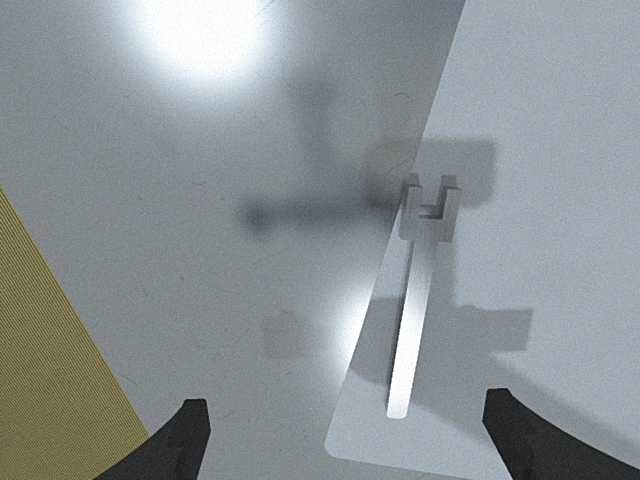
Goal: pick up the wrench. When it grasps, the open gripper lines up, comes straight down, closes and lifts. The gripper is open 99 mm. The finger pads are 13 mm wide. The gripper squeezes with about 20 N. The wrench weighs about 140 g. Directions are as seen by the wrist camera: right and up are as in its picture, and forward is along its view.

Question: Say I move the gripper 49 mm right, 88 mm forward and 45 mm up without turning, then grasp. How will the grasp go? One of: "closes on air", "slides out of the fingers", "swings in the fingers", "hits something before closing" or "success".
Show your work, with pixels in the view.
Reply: Open fingertips: [336, 271] and [505, 265]
Their height above the table: 5 mm
Way in: clear.
The fingers overlap it by 3 mm from their tips.
Width at the pads: 13 mm
Once gripped, the pads press on it head-on.
Weight: about 140 g
Center of mass: [413, 302], 23 mm horizontally from the middle of where it's gripped
The pads can hold that.
Answer: success

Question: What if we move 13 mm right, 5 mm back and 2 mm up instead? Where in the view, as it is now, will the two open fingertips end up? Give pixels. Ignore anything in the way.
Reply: [242, 416] and [527, 406]

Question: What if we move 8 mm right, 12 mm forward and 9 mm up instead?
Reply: [237, 378] and [490, 369]

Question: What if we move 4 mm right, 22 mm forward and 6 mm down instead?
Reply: [232, 405] and [470, 397]

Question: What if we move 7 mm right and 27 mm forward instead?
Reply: [243, 386] and [474, 378]

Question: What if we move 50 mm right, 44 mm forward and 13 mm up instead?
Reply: [342, 345] and [551, 338]

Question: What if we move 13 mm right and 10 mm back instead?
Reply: [240, 429] and [536, 418]
